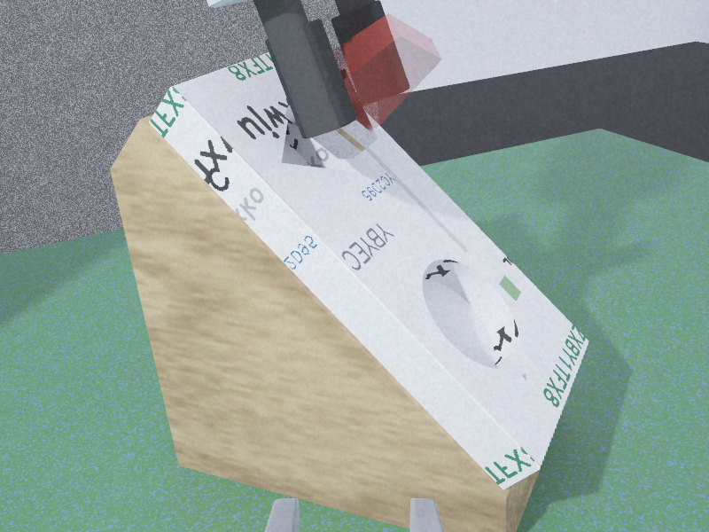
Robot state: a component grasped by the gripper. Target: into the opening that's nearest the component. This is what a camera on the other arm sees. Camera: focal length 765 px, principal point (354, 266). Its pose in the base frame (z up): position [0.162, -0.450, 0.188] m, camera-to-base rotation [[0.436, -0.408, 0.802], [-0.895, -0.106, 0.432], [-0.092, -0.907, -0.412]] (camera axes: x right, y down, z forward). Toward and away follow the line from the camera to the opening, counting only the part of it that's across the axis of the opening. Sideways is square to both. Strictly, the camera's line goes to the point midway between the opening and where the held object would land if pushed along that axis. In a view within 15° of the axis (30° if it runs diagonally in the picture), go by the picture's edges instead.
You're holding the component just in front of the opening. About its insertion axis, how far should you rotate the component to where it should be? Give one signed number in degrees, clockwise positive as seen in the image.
-27°
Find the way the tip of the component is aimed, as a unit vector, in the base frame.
[-0.13, 0.80, -0.58]
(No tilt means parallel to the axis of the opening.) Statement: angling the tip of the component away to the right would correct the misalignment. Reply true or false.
true
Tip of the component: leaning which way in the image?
Left
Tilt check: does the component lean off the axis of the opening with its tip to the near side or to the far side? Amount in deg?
Near side, 6°
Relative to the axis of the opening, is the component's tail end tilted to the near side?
No
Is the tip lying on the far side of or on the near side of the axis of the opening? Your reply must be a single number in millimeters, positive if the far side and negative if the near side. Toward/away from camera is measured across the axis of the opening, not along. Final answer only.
-1.7
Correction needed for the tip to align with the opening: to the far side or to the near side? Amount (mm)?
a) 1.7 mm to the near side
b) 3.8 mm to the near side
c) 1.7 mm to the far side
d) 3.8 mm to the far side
c
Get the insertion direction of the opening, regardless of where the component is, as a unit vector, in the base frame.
[0.00, 0.71, -0.70]
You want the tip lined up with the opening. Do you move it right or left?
Right
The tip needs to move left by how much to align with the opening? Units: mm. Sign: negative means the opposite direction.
-3.8
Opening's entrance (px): (311, 145)
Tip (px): (312, 125)
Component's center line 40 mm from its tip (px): (405, 46)
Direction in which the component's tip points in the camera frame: [-0.72, 0.50, 0.48]
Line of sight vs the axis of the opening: 58°
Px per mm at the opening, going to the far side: 1.6
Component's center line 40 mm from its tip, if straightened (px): (386, 33)
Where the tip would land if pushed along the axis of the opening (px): (300, 140)
